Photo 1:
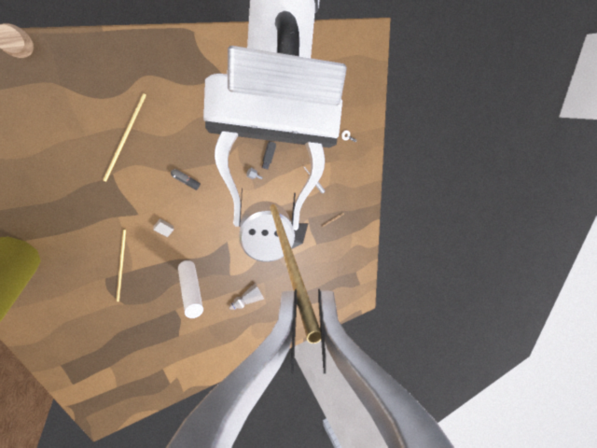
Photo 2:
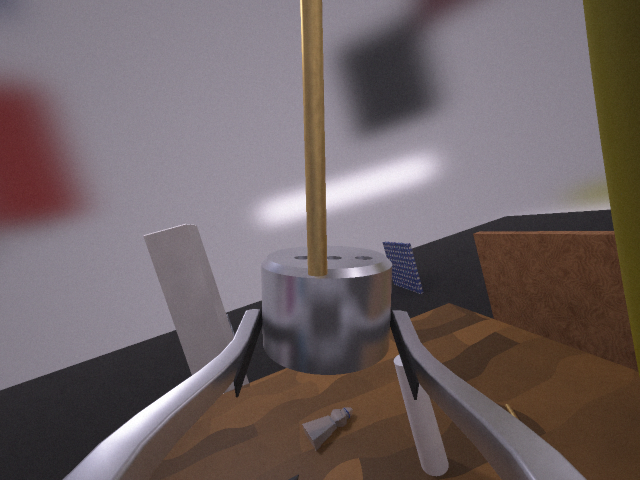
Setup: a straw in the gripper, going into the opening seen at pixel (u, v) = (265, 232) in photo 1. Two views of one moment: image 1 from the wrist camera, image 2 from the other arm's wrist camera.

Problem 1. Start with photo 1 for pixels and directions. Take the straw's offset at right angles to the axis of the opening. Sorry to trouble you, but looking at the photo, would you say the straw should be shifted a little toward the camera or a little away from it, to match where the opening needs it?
away
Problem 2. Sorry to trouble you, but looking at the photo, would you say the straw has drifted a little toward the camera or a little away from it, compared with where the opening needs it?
toward
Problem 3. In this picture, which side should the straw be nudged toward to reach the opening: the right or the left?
It should be nudged toward the left.
